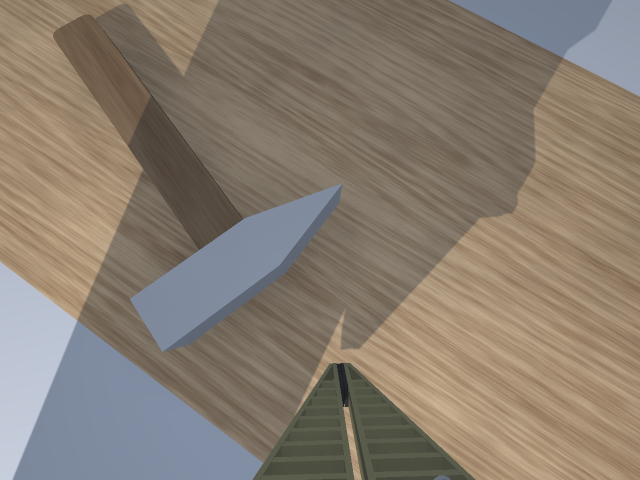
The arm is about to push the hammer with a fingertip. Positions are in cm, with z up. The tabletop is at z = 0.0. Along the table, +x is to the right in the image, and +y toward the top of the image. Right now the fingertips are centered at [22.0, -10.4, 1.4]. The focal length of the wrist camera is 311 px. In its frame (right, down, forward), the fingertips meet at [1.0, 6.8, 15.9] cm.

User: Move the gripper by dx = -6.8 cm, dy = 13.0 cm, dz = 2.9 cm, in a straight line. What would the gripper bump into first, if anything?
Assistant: The hammer
